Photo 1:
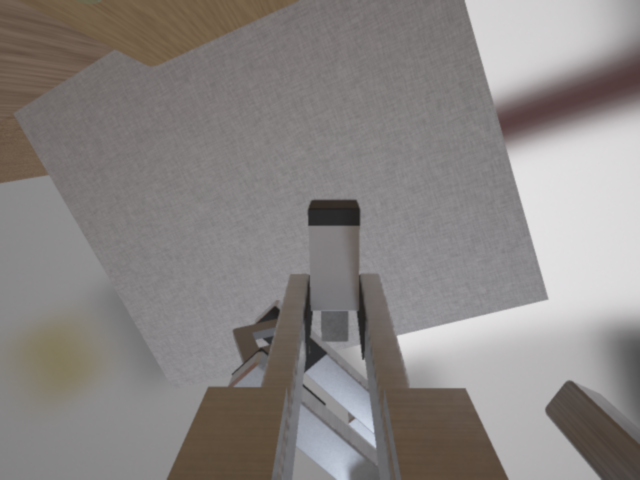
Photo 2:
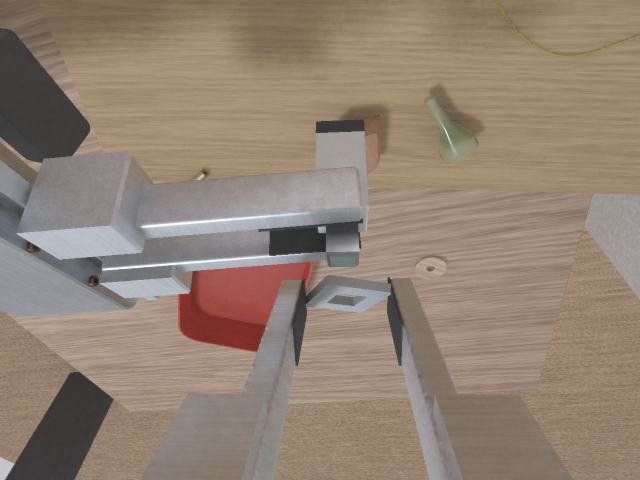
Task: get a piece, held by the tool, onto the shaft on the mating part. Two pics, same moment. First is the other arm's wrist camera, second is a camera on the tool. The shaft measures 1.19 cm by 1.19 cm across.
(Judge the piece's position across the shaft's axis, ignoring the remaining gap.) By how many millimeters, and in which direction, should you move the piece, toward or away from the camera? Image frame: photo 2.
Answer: 30.1 mm toward the camera
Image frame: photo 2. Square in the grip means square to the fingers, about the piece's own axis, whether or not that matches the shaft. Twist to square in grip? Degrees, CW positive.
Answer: -25°
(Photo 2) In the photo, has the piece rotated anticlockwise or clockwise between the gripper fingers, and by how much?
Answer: It has rotated 25° clockwise between the fingers.
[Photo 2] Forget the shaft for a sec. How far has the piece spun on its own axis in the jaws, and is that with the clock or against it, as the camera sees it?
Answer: 25 degrees with the clock
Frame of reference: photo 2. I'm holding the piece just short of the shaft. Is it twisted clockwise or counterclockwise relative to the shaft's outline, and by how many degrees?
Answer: Clockwise, 25 degrees.
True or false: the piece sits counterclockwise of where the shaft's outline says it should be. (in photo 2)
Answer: False.
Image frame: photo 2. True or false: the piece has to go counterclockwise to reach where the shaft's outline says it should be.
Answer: True.
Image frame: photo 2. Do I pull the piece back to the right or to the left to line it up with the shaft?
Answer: left
